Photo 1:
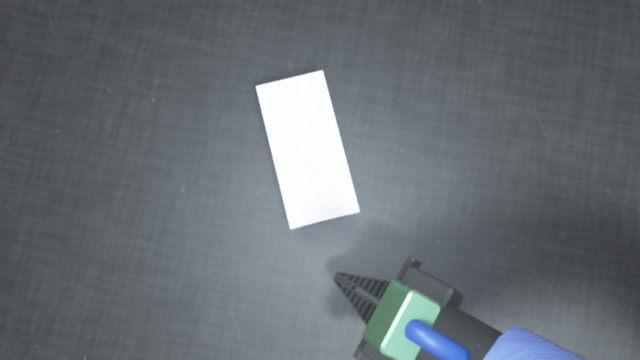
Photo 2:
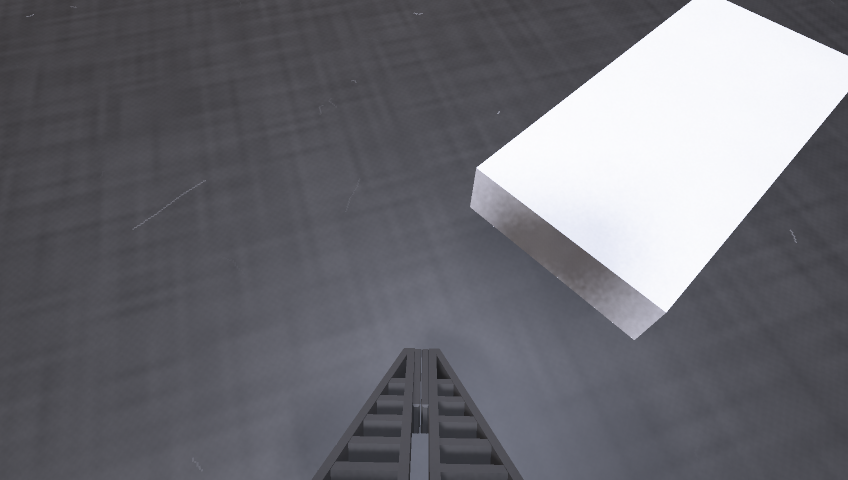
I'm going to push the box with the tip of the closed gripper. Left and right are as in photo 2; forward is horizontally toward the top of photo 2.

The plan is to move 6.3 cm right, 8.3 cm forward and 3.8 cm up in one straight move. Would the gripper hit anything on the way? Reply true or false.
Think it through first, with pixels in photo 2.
Path of the gripper's tip: (421, 361) to (657, 15)
Height above the table: 1.6 cm to 5.4 cm
Nothing is in the way.
Answer: false

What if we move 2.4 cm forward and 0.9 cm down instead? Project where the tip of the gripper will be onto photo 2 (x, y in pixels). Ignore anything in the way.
(421, 290)

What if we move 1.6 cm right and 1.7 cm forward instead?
(482, 296)

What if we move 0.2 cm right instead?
(430, 361)
